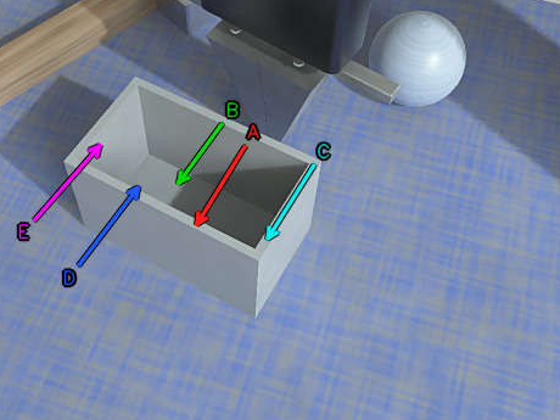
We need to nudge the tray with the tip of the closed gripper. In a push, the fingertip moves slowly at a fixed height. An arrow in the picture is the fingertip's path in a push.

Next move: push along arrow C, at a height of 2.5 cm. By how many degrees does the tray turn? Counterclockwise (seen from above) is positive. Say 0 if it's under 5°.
-31
